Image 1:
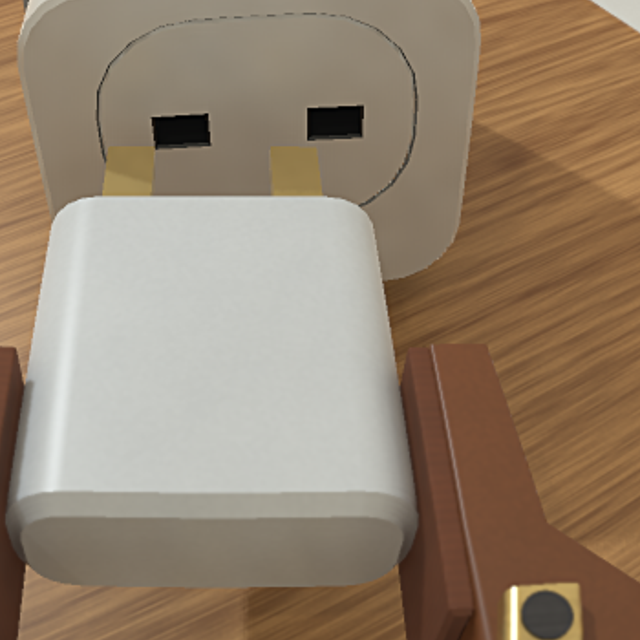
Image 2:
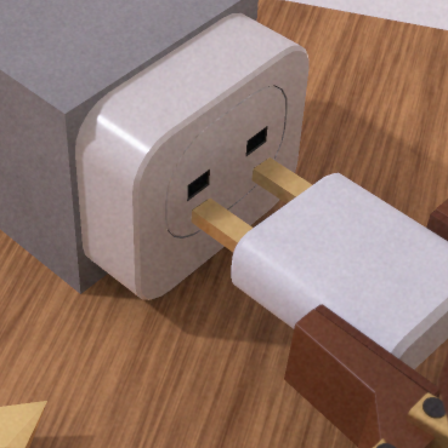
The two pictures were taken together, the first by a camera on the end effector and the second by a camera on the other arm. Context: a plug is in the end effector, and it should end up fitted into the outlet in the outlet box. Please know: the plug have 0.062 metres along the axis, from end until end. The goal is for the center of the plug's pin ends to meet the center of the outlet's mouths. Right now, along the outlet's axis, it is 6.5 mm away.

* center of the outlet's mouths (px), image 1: [258, 127]
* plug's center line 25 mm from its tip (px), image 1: [212, 284]
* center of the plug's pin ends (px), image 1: [212, 155]
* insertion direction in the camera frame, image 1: [-0.02, -0.69, 0.72]
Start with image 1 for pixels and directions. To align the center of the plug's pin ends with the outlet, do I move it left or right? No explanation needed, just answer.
right
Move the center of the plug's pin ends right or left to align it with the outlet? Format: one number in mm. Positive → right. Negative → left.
7
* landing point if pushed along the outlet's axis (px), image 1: [211, 127]
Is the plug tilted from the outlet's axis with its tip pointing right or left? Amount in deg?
1 degree right
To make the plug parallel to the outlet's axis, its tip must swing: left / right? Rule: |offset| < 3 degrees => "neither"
neither
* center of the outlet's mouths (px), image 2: [228, 162]
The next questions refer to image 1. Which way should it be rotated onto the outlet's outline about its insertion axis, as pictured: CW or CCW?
CCW
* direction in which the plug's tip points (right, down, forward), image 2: [-0.69, -0.50, 0.52]
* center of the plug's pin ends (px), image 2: [230, 188]
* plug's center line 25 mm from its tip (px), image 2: [309, 242]
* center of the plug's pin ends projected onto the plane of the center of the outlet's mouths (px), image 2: [210, 175]
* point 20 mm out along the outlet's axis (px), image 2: [289, 202]
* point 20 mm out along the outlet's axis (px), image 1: [265, 219]
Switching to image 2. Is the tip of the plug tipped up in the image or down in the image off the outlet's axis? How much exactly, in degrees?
1 degree up
